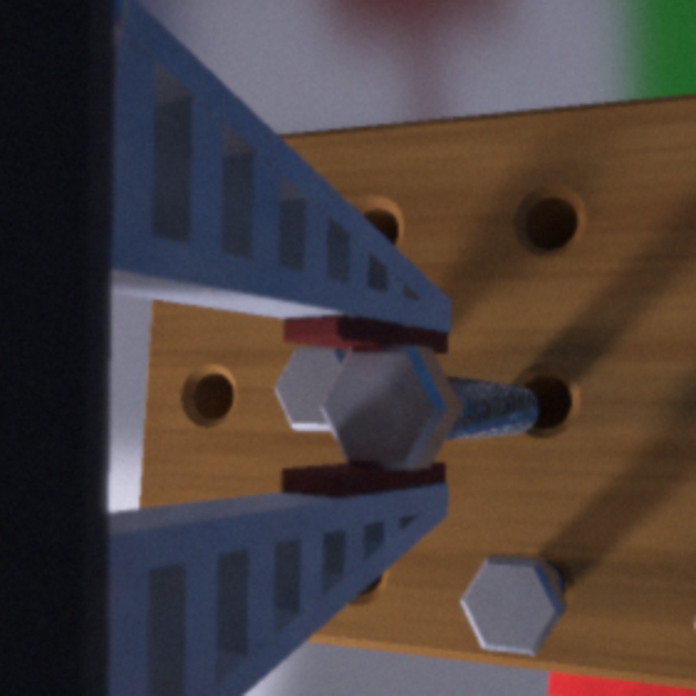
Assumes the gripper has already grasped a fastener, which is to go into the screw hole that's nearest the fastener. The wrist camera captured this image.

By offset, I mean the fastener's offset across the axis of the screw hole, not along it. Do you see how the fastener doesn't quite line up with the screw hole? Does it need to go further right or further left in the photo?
It needs to go further right.

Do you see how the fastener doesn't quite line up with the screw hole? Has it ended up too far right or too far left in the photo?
It's ended up too far left.

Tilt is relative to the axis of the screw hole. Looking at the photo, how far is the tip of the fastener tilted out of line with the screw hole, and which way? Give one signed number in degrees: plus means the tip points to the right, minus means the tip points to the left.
4°

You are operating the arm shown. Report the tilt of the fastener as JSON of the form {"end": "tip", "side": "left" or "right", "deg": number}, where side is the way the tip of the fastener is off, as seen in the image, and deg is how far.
{"end": "tip", "side": "right", "deg": 4}

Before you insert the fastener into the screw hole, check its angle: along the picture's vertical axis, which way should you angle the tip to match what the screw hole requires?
Down

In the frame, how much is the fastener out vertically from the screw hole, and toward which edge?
1.3 mm, toward the bottom edge

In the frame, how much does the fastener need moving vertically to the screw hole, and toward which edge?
1.3 mm, toward the top edge

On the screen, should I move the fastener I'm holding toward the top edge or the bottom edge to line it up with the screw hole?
top
